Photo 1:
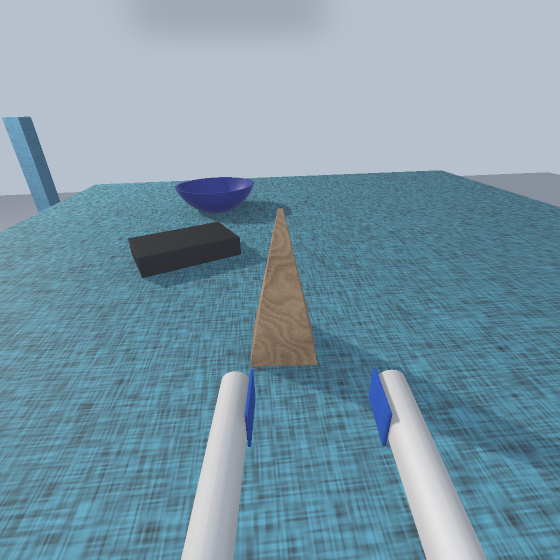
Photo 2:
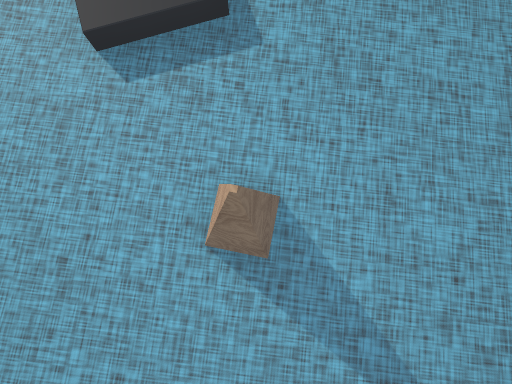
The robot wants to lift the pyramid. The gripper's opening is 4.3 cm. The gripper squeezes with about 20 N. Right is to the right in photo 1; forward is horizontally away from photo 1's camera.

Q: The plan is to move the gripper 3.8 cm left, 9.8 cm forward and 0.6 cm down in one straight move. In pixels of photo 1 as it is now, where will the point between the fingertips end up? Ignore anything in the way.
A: (240, 277)

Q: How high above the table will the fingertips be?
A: 5.5 cm

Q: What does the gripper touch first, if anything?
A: The pyramid

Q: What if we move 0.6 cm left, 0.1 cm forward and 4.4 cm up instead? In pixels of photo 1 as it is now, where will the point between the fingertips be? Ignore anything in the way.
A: (295, 277)

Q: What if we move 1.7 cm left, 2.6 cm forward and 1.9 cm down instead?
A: (270, 371)

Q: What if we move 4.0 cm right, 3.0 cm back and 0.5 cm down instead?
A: (457, 469)

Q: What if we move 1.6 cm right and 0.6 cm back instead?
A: (358, 395)
